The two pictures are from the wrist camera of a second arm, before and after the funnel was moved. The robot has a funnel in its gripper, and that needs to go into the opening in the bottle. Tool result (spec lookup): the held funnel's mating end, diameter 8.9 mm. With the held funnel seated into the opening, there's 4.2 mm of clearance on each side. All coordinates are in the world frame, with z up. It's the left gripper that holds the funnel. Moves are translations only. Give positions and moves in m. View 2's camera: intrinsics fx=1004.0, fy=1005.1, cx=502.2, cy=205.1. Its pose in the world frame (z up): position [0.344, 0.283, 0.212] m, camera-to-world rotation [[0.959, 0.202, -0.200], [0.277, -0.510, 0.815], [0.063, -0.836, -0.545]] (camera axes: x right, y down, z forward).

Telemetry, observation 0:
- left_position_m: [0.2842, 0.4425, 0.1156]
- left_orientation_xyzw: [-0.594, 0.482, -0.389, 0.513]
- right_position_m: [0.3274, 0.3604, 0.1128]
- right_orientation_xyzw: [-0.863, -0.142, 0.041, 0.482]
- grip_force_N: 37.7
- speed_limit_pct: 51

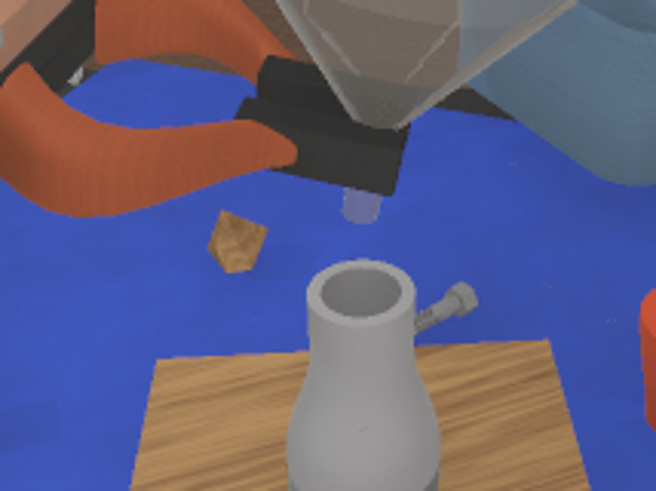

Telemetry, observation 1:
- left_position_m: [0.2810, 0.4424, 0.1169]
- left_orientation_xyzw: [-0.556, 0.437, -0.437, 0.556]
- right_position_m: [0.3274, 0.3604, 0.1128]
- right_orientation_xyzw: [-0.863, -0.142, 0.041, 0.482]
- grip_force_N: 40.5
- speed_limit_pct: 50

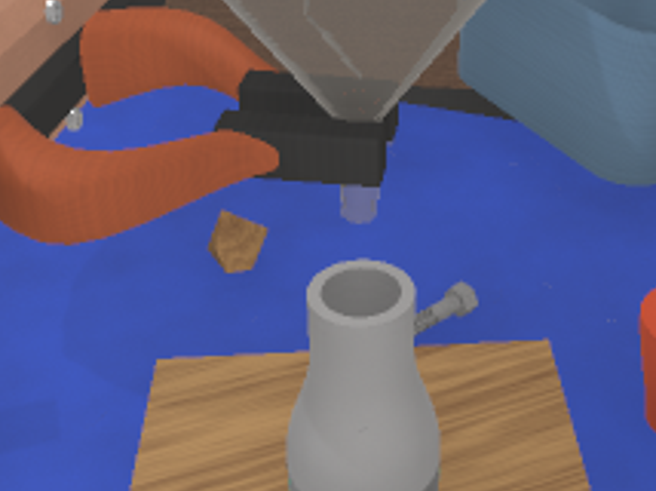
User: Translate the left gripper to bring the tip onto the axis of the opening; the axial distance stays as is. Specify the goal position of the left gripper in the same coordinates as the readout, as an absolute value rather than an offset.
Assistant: [0.2803, 0.4441, 0.1169]

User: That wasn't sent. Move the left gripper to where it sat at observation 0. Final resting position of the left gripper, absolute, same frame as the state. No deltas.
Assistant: [0.2842, 0.4425, 0.1156]

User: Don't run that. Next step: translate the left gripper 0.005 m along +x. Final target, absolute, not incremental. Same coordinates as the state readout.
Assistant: [0.2860, 0.4424, 0.1169]
